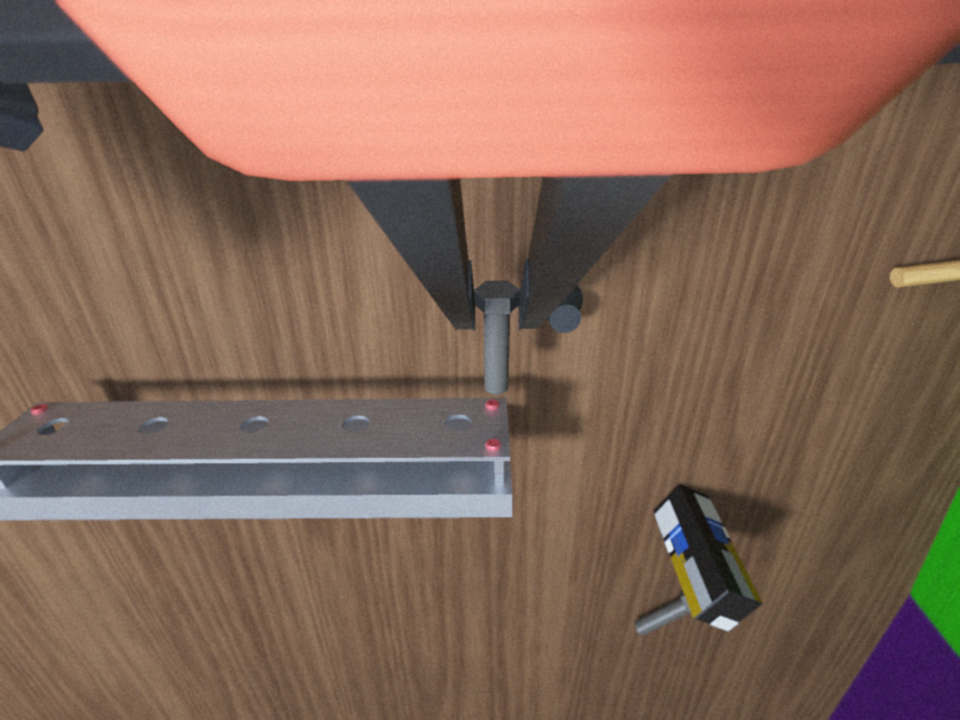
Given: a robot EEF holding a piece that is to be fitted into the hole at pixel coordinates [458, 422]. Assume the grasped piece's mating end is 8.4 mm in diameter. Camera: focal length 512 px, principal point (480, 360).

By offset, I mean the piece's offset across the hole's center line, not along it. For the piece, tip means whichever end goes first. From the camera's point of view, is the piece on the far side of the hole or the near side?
The far side

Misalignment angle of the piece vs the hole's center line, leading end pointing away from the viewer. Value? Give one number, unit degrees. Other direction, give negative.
5

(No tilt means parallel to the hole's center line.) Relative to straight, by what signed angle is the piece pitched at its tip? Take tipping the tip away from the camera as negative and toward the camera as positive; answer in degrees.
-5°

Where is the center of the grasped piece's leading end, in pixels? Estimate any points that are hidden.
(496, 388)

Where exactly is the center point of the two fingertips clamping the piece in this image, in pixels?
(496, 315)

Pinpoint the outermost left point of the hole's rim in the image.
(444, 423)

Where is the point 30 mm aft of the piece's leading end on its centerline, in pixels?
(496, 313)

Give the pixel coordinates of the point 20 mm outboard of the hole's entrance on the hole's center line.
(455, 375)

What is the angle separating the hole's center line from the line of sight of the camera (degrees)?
53°

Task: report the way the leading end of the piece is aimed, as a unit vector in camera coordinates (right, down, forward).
[0.01, 0.82, 0.57]

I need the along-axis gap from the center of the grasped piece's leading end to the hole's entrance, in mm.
13.7 mm

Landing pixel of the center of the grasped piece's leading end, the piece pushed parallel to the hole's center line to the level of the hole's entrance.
(496, 419)

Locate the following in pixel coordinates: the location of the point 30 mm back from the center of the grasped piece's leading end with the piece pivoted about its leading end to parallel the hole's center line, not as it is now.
(496, 309)
